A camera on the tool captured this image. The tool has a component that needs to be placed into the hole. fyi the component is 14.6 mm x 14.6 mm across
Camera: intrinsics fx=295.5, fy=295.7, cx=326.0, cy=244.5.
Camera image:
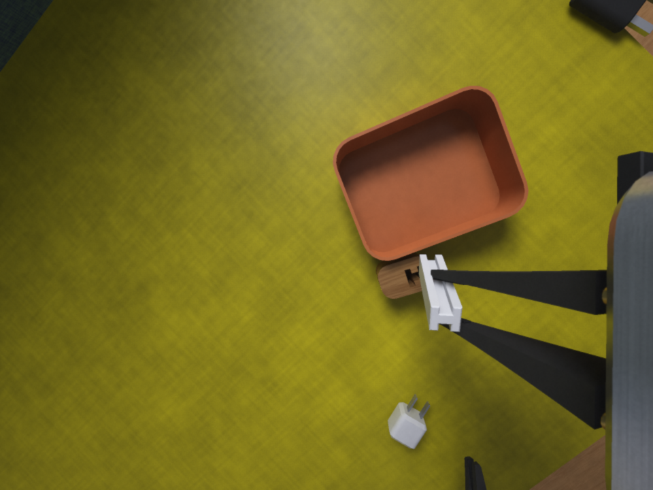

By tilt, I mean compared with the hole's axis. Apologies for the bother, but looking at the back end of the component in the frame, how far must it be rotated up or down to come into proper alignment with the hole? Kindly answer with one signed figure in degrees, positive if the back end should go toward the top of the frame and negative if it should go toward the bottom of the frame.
+17°
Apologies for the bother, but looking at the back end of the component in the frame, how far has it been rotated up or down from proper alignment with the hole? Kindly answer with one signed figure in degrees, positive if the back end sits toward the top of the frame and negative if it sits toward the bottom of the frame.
-17°
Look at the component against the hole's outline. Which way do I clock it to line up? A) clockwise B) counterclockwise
B
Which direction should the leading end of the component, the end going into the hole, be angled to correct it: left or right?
left
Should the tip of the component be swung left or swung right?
It should be swung left.
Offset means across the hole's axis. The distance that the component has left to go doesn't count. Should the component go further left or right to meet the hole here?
left
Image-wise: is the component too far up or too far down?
Too far up
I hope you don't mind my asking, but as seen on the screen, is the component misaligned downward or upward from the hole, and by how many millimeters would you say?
Upward, 15.1 mm
